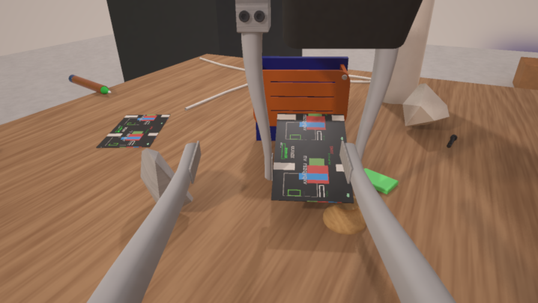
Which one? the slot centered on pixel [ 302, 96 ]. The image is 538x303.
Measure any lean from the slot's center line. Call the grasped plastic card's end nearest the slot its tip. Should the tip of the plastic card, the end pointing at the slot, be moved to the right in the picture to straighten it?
No

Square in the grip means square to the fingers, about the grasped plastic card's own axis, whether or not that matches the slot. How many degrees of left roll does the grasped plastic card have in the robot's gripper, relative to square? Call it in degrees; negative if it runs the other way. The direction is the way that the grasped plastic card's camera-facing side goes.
0

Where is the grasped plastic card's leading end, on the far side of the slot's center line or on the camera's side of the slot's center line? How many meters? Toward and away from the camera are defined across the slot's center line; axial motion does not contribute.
0.0089 m to the far side

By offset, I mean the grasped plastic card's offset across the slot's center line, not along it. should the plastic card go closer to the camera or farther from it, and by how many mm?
closer to the camera, 8.9 mm

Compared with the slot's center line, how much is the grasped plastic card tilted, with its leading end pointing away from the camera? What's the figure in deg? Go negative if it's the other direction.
-19

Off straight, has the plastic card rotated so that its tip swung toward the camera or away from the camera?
Toward the camera
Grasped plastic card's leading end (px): (310,113)
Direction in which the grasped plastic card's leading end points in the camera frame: [0.07, -0.74, 0.67]

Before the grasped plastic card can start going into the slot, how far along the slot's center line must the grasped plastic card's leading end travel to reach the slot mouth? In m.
Can't tell exactly at this size: probably 0.0000 to 0.0220 m. A closer look would help.
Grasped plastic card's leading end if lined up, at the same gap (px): (302,104)
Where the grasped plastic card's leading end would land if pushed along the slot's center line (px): (309,106)
